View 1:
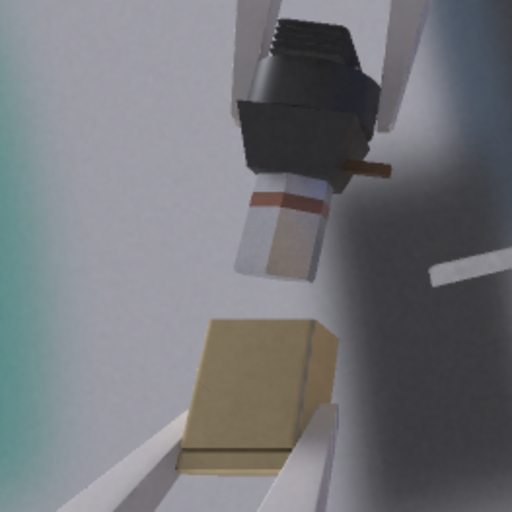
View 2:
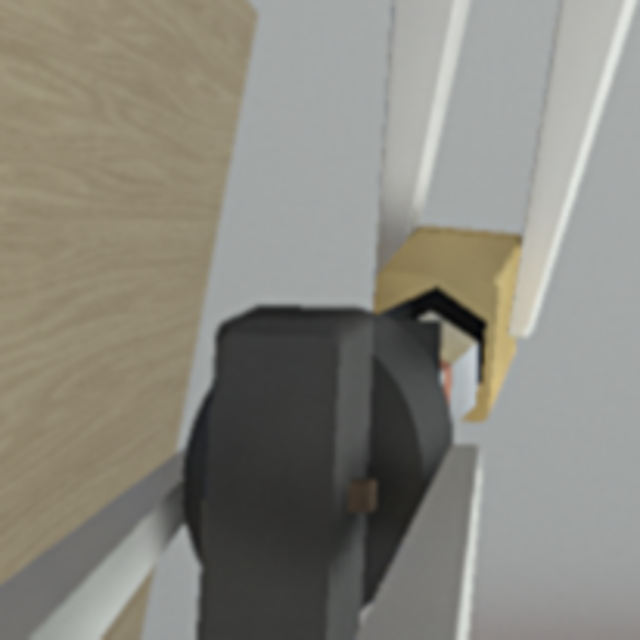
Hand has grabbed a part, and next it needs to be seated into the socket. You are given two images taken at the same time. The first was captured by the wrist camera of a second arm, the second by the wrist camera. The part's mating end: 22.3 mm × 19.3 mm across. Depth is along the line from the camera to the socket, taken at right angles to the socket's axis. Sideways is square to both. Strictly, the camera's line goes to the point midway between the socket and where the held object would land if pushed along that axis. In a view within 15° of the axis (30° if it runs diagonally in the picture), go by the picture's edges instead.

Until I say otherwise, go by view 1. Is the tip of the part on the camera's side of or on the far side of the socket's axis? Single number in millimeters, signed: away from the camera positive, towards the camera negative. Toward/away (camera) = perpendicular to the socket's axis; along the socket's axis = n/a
-0.3
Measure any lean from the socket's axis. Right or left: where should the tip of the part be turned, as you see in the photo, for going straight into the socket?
right
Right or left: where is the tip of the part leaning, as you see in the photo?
left
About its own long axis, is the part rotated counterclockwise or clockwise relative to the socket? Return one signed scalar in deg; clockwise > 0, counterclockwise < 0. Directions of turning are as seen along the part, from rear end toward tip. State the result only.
-6
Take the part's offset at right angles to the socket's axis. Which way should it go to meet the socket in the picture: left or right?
Right
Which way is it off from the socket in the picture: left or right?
Left
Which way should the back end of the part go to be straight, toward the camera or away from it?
Away from the camera, by 10°.
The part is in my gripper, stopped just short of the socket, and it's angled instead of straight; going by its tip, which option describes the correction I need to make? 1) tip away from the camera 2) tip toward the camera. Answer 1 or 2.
2
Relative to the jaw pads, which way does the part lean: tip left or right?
Left
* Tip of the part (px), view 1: [274, 277]
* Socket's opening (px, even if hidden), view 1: [278, 330]
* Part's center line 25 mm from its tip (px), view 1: [296, 185]
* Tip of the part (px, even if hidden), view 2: [430, 370]
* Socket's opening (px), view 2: [431, 347]
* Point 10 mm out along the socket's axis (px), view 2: [418, 368]
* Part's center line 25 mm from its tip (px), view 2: [382, 410]
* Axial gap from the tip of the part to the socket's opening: 13.0 mm
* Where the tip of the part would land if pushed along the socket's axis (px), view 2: [446, 342]
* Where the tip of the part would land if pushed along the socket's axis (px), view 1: [265, 329]
